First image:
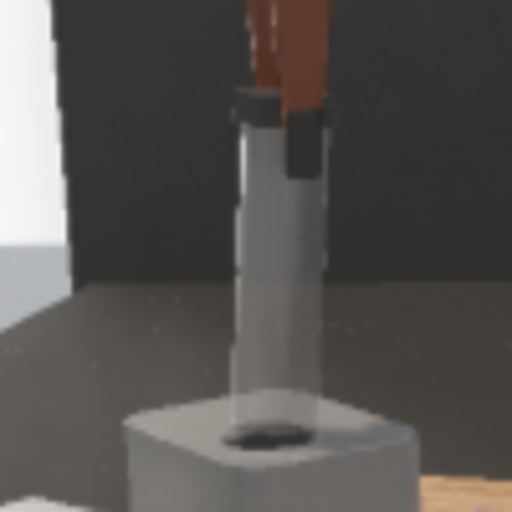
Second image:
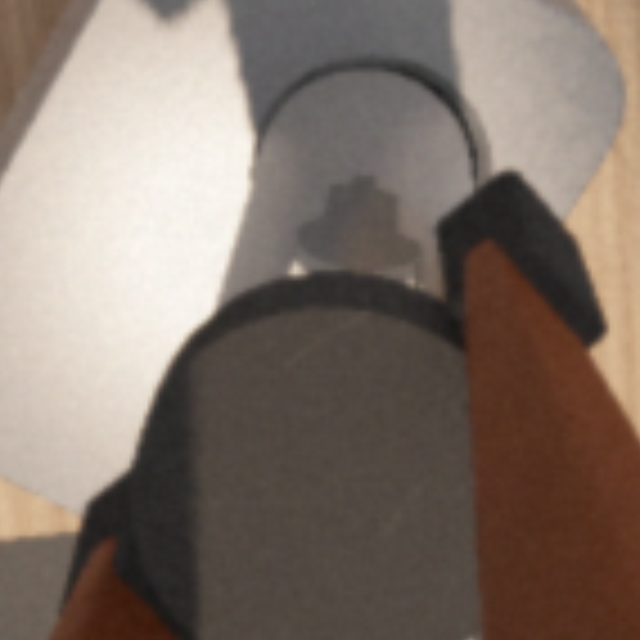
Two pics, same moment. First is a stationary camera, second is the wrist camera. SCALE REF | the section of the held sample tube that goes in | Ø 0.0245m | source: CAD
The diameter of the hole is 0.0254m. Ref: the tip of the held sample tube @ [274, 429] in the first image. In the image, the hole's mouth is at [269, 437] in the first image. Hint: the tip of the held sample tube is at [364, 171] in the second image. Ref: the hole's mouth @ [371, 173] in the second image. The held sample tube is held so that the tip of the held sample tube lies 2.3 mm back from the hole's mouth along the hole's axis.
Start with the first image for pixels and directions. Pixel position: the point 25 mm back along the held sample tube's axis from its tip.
[277, 343]
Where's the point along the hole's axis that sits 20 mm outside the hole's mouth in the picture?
[265, 369]
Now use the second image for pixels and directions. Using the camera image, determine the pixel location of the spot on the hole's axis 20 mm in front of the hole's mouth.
[383, 230]
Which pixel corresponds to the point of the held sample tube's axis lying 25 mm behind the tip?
[358, 230]
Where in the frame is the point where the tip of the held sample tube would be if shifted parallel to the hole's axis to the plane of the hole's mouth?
[363, 165]
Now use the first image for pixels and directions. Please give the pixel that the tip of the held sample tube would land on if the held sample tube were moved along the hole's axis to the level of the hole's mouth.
[274, 437]
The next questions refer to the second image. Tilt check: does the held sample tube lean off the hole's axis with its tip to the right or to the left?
Right
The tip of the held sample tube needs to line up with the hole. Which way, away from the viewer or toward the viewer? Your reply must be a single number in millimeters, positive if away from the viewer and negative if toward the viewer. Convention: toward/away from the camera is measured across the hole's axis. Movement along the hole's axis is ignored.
1.2
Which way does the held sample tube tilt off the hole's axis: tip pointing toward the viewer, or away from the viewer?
Away
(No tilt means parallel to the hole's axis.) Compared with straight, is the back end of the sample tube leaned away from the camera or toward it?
Toward the camera
